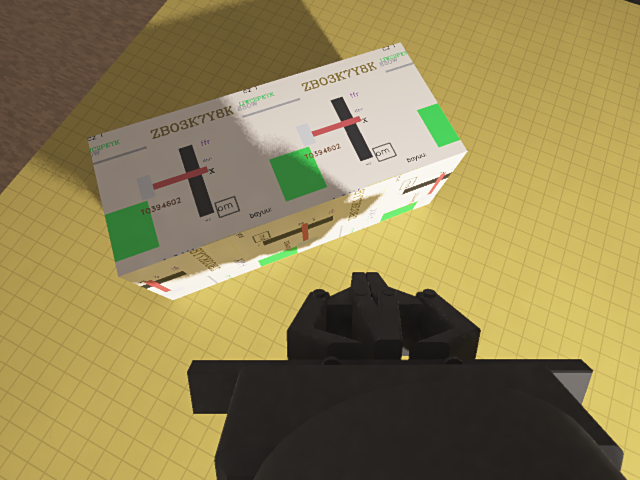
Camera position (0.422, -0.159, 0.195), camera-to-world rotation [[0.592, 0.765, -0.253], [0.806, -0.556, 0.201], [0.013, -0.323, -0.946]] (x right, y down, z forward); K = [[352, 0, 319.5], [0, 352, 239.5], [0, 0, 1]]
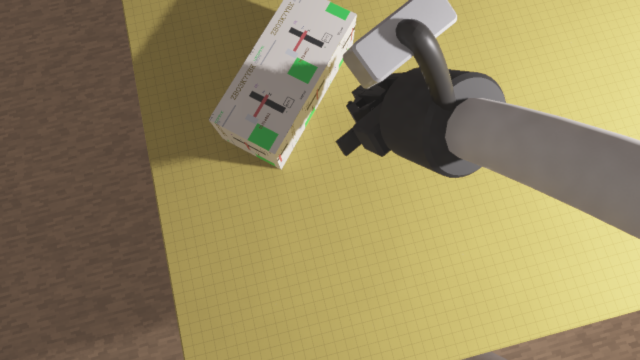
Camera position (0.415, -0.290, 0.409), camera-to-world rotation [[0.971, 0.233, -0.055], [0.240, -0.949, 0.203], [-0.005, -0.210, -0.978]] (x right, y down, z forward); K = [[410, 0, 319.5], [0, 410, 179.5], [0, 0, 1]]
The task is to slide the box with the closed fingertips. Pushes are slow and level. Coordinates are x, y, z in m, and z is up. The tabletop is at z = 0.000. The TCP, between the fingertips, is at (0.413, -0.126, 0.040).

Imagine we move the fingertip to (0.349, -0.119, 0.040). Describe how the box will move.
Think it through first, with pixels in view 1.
The push goes from (364, 295) to (293, 181).
In view 1, it goes mostly up.
The center of mass is at (282, 175). Projected to the push's height, it's at (280, 163).
The push's line passes through the center of mass.
Pushing up, through the center of mass, slides it with almost no turn.
Answer: It slides along with almost no turn.
